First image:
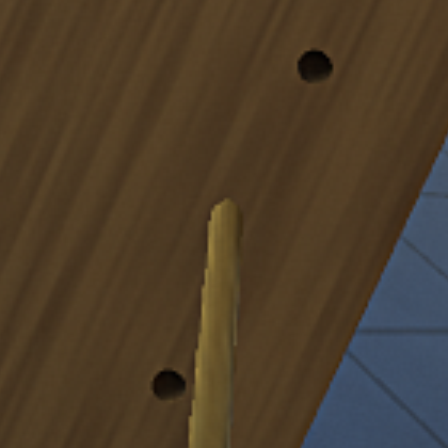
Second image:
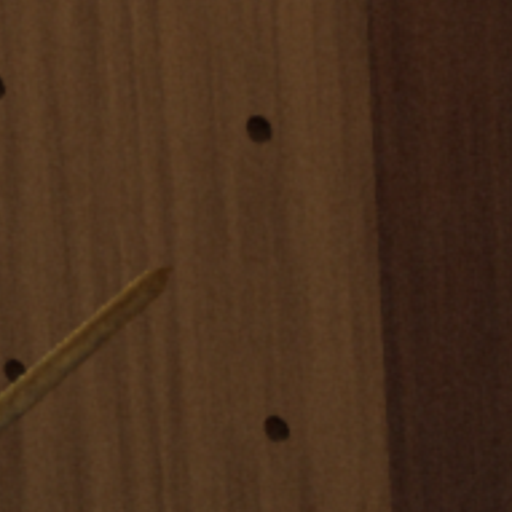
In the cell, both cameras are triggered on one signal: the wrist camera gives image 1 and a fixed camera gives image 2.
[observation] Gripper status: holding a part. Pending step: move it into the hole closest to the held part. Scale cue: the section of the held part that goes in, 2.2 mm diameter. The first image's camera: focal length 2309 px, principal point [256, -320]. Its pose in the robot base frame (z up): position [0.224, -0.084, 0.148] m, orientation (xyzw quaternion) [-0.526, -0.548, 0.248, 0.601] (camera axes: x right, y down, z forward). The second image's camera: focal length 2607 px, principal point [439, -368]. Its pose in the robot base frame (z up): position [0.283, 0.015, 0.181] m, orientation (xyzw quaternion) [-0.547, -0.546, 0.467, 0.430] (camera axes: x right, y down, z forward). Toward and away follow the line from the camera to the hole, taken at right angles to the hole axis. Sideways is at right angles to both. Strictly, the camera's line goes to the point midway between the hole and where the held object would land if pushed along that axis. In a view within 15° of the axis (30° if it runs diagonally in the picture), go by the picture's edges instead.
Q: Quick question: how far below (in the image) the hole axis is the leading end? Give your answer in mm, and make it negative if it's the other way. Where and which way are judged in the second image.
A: 4.9

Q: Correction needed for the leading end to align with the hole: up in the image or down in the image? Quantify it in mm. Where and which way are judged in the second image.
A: 4.9 mm up

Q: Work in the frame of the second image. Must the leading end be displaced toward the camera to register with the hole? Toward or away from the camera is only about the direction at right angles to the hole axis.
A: Yes

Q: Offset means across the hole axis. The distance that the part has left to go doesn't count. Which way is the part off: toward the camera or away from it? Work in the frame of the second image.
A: Away from the camera, 6.3 mm.

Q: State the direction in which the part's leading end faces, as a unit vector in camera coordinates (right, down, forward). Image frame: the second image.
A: [0.36, -0.17, 0.92]

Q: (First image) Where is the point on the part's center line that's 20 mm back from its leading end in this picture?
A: [219, 317]

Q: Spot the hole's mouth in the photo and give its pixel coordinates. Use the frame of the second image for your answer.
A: [259, 129]

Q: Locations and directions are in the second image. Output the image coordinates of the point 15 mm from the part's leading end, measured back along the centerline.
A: [81, 344]

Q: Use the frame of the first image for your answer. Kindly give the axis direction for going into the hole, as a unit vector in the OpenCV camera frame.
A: [0.12, -0.12, 0.99]

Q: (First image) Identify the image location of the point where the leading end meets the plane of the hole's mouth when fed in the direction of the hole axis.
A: [248, 147]

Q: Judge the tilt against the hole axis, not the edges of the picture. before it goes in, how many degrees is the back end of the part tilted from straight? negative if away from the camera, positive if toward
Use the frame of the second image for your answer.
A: +6°

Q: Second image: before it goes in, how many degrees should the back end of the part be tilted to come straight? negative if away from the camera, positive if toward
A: -6°

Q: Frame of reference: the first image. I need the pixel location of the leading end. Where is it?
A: [228, 200]

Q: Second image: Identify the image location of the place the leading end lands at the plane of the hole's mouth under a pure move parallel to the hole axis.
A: [244, 212]

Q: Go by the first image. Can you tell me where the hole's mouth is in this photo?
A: [314, 67]

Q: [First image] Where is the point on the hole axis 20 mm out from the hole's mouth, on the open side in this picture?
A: [285, 154]

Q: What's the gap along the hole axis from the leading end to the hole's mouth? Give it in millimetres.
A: 11.4 mm

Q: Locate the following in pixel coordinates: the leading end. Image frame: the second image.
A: [171, 266]

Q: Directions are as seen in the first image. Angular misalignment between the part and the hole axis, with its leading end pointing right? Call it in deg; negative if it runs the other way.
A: -6

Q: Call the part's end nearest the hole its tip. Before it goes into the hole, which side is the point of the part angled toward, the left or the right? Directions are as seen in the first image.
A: It's angled toward the left.
